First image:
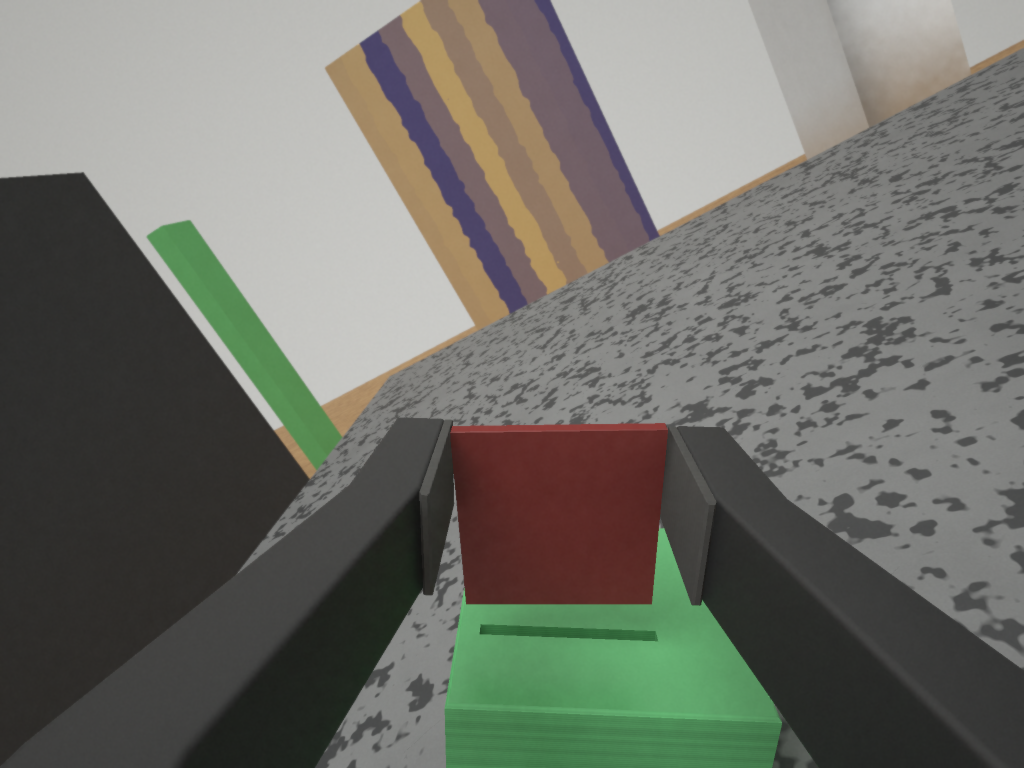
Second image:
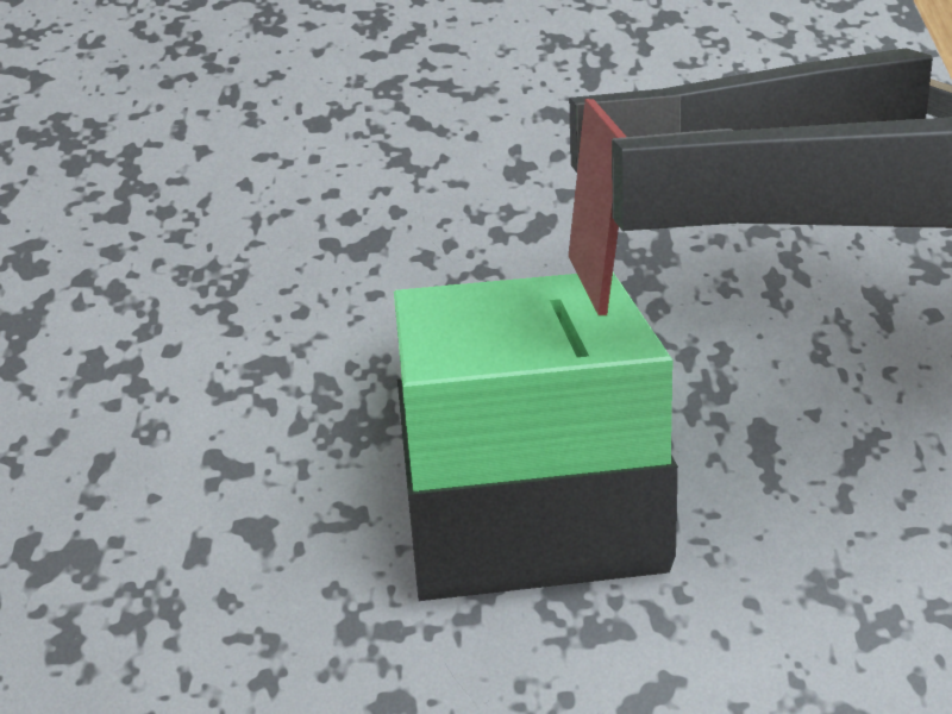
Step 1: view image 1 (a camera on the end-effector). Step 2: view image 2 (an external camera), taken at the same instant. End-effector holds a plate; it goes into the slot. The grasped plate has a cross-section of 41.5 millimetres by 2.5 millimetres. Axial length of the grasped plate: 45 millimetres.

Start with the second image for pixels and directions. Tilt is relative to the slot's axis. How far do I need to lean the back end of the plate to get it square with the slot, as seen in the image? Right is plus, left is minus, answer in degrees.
-7°
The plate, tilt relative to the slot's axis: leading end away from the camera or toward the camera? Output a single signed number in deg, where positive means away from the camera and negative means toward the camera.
+2
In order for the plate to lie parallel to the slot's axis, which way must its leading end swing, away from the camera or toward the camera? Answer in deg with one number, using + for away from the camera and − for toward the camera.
-2
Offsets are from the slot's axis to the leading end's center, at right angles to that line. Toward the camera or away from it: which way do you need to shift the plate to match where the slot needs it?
Away
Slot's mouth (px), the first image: [568, 632]
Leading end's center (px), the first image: [558, 600]
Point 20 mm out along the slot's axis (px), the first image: [572, 562]
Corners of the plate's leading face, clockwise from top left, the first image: [467, 596], [650, 596], [651, 605], [466, 605]
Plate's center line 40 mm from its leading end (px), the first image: [557, 451]
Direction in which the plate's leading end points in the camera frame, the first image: [0.04, 0.89, 0.45]
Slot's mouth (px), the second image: [568, 326]
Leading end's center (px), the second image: [586, 284]
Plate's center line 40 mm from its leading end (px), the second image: [603, 139]
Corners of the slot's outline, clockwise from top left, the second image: [549, 300], [560, 299], [589, 356], [576, 357]
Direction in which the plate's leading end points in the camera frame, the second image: [-0.06, 0.89, 0.44]
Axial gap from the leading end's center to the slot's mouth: 13 mm
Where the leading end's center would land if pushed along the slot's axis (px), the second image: [587, 329]
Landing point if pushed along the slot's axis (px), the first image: [555, 646]
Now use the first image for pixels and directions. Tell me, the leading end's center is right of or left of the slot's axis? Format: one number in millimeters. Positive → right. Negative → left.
-3
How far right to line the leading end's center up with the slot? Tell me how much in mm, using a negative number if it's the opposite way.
+3
